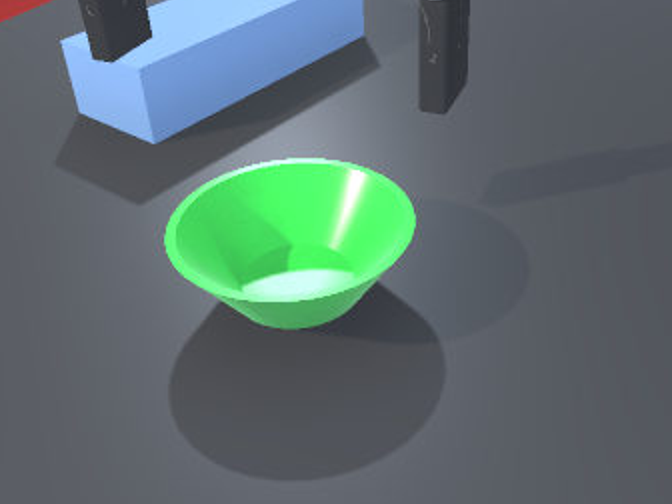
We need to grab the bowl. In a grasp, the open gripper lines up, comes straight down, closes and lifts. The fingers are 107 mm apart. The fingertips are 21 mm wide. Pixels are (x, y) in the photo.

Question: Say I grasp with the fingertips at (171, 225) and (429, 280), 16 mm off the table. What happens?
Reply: It's held firmly, and lifts cleanly.
